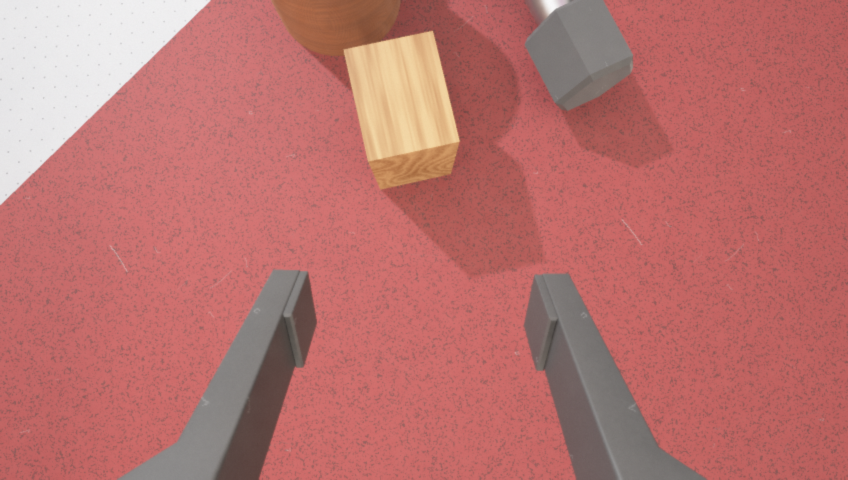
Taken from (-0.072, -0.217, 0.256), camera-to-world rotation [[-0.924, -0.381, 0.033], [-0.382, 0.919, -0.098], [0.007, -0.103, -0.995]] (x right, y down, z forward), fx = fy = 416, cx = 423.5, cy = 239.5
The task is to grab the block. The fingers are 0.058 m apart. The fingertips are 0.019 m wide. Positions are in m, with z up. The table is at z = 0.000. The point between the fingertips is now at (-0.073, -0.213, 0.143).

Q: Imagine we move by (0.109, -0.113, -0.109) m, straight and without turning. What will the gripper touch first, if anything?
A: The block

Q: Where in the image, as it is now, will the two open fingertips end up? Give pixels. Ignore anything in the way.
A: (268, 30) and (371, 32)
